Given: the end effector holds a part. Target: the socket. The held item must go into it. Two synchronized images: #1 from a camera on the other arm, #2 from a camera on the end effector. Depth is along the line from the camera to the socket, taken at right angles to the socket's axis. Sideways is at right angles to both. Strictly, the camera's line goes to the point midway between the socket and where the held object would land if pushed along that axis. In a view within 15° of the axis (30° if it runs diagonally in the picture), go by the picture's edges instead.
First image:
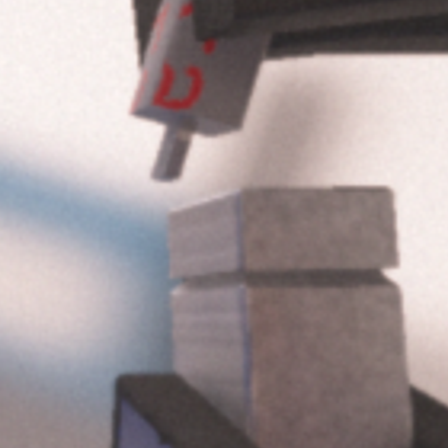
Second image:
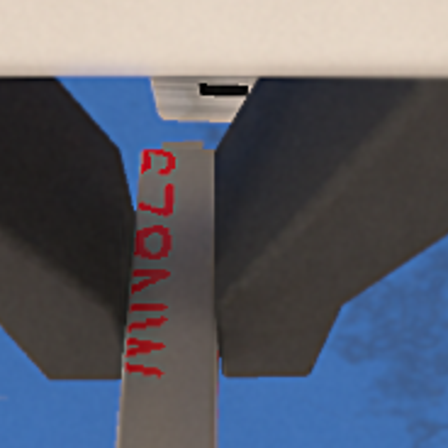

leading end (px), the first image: [164, 179]
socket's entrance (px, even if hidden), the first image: [270, 198]
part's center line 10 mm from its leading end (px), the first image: [196, 75]
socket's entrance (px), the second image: [224, 90]
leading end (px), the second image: [183, 146]
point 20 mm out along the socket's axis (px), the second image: [206, 258]
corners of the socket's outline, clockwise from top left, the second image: [198, 83], [248, 85], [249, 97], [200, 95]
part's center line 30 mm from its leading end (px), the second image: [173, 351]
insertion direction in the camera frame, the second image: [0.05, -0.90, 0.43]
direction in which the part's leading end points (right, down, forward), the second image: [-0.05, -0.73, 0.68]
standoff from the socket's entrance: 2.5 mm
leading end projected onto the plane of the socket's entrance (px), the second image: [185, 127]
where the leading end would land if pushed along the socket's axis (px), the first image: [165, 206]

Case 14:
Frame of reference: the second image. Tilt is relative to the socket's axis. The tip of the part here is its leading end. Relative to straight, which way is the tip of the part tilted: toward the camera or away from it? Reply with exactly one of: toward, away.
away

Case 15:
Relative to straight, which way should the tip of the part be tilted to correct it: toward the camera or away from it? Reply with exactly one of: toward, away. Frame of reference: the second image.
toward

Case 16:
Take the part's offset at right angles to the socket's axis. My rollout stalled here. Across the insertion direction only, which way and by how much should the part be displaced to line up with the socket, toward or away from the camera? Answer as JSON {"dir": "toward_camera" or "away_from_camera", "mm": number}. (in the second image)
{"dir": "toward_camera", "mm": 7.8}

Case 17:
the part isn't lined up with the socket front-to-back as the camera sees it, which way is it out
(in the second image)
back, away from the camera

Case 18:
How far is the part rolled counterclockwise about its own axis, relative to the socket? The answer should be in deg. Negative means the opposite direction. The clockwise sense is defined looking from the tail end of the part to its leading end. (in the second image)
-2

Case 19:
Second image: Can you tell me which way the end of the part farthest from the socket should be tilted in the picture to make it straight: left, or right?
Left

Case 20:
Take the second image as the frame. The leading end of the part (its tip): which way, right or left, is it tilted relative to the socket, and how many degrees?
Left, 3°

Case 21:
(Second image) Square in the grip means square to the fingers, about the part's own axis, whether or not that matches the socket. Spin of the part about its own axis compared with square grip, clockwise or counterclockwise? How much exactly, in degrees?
0 degrees

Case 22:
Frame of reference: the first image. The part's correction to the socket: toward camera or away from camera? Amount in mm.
Toward camera, 1.8 mm.
